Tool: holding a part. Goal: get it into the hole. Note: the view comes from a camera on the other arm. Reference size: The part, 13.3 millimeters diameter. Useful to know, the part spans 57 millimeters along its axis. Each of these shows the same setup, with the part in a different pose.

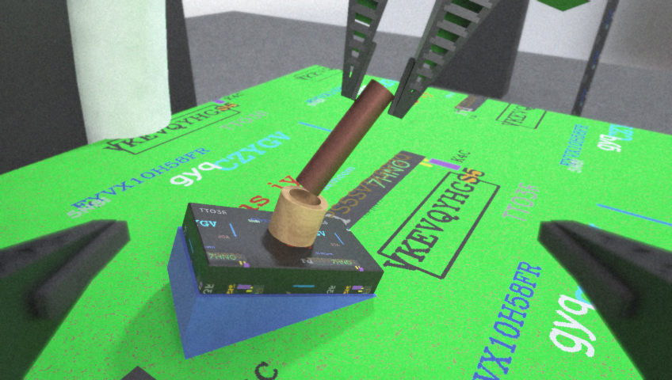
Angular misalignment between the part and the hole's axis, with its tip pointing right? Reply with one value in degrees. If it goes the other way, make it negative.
-16.6
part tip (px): (306, 187)
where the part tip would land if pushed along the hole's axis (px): (303, 196)
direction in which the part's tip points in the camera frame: [-0.61, 0.79, 0.10]

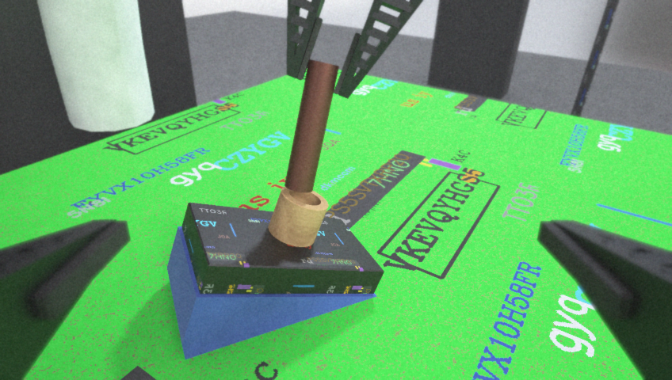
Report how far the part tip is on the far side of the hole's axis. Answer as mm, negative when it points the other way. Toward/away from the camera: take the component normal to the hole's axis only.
0
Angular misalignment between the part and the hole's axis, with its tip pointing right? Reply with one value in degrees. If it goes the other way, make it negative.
8.4
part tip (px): (298, 187)
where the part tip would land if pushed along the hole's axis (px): (296, 194)
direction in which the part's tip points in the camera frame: [-0.21, 0.94, 0.27]

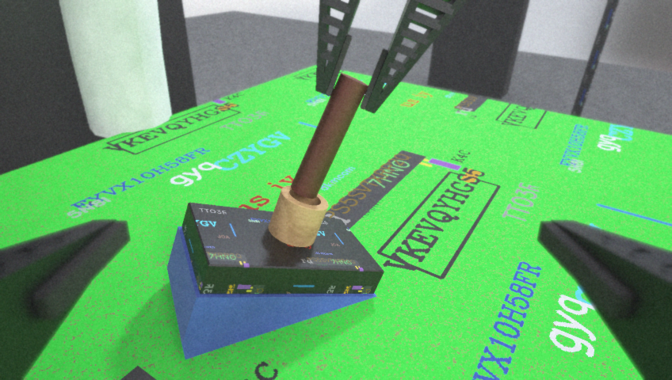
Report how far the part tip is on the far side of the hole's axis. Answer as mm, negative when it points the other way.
4
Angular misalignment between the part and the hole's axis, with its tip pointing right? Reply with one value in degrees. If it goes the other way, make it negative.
-3.7
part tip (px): (303, 191)
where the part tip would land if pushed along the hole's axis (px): (303, 192)
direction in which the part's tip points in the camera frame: [-0.41, 0.85, 0.33]

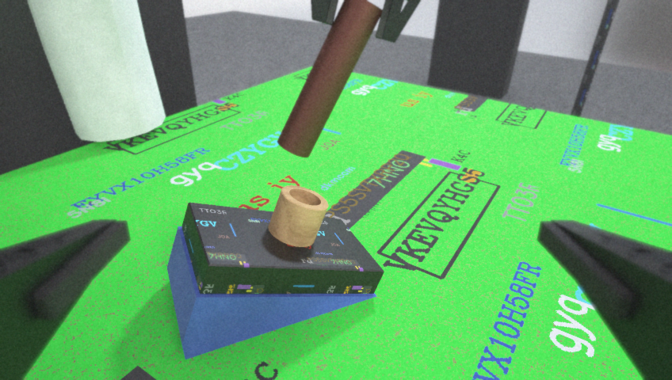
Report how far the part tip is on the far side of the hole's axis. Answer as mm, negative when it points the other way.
-30
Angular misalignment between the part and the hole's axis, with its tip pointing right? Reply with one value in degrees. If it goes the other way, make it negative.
-6.5
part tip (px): (293, 148)
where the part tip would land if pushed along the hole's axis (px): (270, 214)
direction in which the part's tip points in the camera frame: [-0.46, 0.83, 0.33]

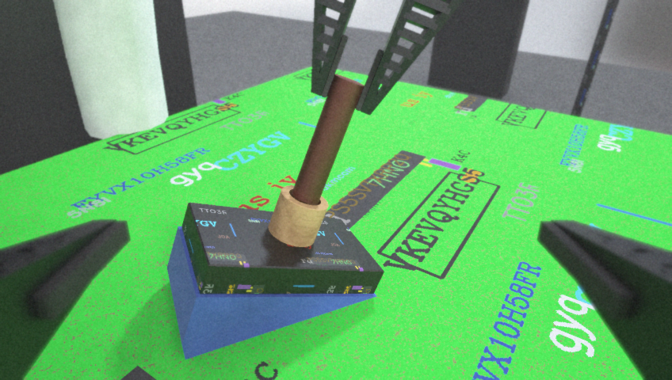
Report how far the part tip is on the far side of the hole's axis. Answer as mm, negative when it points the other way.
0
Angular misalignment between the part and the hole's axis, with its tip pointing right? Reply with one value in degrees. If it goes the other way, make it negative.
0.0
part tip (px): (305, 196)
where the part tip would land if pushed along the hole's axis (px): (305, 196)
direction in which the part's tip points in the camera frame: [-0.35, 0.87, 0.34]

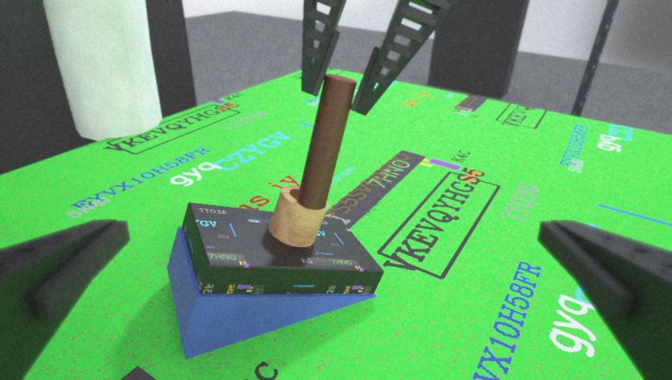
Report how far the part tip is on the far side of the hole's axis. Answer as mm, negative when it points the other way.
-6
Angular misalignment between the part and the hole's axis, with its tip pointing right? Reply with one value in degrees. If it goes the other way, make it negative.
6.9
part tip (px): (311, 202)
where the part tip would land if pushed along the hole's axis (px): (310, 204)
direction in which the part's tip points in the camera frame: [-0.23, 0.89, 0.39]

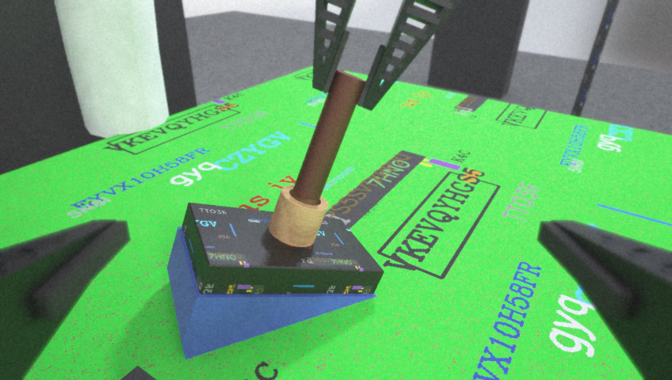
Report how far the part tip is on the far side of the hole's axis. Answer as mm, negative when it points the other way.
0
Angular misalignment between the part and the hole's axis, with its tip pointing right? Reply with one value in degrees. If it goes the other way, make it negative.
0.0
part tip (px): (306, 193)
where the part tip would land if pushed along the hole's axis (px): (305, 196)
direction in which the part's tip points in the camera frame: [-0.35, 0.87, 0.34]
